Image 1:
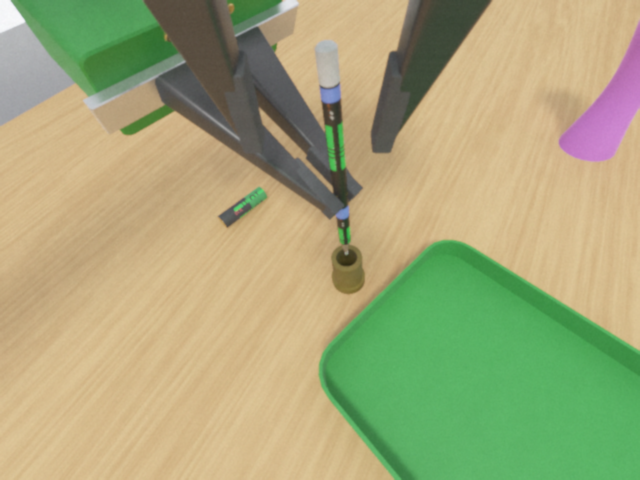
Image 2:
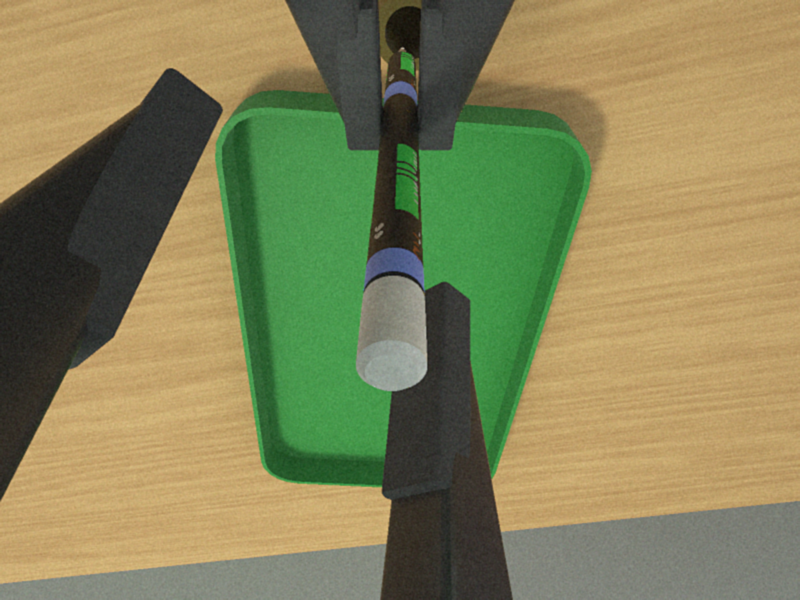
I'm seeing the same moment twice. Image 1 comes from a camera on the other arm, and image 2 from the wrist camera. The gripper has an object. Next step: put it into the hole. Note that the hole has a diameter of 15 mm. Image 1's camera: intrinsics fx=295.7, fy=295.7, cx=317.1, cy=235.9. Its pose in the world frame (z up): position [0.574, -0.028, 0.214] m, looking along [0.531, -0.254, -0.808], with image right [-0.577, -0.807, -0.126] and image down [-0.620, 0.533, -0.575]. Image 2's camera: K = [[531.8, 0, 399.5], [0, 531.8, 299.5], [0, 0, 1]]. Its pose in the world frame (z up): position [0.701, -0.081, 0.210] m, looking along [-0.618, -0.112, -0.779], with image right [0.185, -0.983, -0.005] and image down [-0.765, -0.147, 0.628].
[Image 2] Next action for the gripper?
It's lined up and straight, so slide it straight in.
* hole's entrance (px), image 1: [346, 257]
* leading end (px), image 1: [346, 254]
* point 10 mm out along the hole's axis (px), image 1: [345, 249]
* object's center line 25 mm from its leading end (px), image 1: [344, 233]
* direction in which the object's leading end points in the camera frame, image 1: [0.13, 0.57, 0.81]
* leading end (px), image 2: [402, 49]
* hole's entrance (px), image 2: [409, 33]
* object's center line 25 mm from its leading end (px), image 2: [401, 74]
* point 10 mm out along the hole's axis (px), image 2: [409, 41]
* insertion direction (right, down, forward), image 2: [0.01, -0.63, 0.78]
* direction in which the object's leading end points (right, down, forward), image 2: [0.01, -0.63, 0.78]
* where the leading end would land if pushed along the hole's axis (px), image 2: [402, 41]
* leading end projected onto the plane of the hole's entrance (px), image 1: [347, 261]
